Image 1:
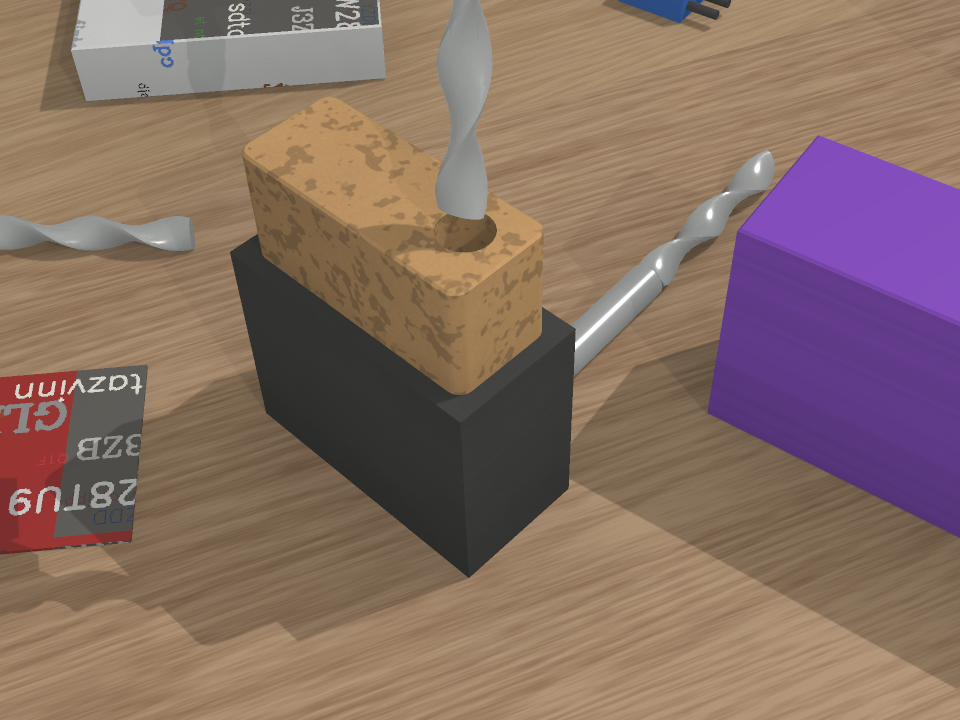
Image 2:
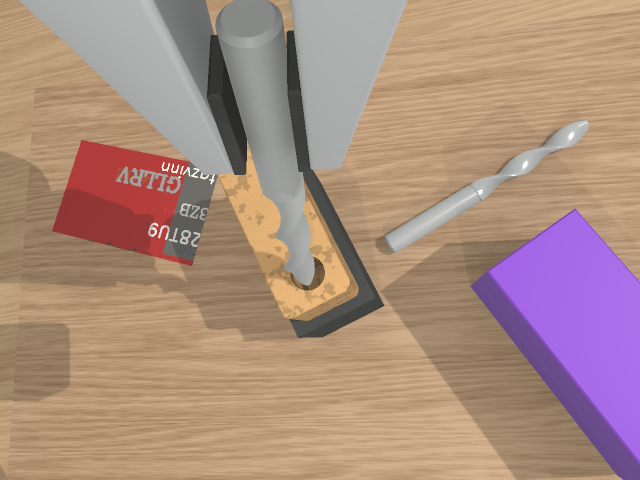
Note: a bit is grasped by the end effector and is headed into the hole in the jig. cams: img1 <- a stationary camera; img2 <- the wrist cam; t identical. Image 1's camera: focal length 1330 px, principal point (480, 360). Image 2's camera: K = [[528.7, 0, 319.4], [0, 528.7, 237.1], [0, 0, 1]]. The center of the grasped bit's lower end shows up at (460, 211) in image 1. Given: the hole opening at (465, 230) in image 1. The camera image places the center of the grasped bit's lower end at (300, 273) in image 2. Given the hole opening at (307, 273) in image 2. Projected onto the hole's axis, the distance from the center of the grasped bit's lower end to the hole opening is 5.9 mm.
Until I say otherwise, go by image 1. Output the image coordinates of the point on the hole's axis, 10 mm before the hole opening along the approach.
(463, 190)
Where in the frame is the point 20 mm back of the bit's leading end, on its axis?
(463, 109)
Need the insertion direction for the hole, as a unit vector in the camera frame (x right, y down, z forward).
[0.02, 0.67, 0.75]
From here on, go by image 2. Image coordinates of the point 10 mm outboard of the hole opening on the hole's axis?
(301, 269)
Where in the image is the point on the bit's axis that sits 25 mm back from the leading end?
(294, 244)
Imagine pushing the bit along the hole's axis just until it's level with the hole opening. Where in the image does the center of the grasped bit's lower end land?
(304, 275)
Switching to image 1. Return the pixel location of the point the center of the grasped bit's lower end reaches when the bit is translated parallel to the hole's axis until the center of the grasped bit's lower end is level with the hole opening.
(461, 235)
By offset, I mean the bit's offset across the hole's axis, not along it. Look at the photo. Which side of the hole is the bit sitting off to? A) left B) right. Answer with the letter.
A
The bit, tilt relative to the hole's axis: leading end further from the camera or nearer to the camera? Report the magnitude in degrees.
Nearer, 15 degrees
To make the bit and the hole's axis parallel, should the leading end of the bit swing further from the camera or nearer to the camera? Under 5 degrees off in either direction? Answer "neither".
Further
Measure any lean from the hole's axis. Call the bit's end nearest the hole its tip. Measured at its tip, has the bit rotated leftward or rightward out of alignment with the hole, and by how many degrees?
Leftward, 4°
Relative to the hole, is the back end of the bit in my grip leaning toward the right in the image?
Yes
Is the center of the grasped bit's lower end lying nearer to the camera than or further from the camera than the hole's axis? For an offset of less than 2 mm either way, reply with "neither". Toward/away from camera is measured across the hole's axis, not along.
neither
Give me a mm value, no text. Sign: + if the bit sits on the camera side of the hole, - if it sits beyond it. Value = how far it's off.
1.2
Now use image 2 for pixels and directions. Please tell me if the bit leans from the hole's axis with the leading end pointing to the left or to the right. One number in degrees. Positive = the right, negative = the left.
-8
